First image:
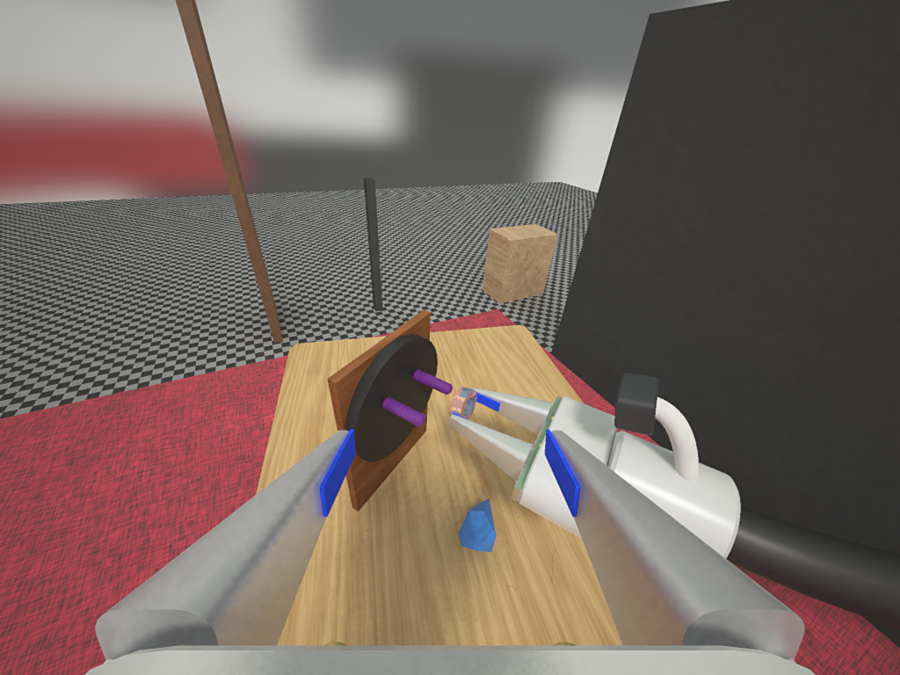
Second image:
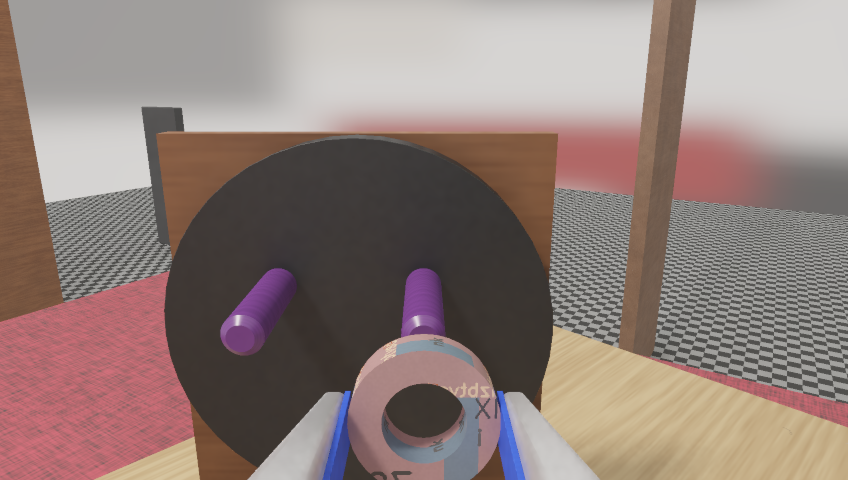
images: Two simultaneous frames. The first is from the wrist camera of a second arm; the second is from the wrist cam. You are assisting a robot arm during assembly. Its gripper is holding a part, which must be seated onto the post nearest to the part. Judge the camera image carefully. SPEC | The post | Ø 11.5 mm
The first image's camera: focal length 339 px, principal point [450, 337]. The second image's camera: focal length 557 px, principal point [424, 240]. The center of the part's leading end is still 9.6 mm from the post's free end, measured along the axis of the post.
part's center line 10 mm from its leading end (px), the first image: [467, 406]
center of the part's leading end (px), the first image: [458, 403]
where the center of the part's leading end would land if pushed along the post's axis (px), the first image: [449, 399]
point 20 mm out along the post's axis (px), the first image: [468, 398]
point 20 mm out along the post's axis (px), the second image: [423, 378]
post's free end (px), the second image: [423, 338]
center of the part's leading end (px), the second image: [423, 401]

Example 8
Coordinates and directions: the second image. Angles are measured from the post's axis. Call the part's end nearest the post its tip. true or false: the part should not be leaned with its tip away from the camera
true

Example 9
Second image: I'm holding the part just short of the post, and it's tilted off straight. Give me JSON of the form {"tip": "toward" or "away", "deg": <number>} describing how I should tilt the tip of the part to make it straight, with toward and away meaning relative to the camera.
{"tip": "toward", "deg": 6}
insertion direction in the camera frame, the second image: [0.00, -0.27, 0.96]
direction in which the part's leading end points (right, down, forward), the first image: [-0.86, -0.24, 0.44]
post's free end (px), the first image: [450, 390]

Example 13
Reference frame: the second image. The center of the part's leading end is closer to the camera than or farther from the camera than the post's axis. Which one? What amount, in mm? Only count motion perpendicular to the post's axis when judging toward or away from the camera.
farther, 12.1 mm

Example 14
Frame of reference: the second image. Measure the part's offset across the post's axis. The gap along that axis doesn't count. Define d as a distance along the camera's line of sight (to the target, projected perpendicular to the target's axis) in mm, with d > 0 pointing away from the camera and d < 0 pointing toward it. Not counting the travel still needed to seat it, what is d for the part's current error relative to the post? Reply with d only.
12.1
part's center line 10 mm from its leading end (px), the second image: [424, 421]
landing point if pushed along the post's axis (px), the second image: [423, 381]

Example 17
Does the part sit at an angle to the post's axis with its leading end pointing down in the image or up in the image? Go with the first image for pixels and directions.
down

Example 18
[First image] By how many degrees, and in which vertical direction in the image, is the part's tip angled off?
5° down
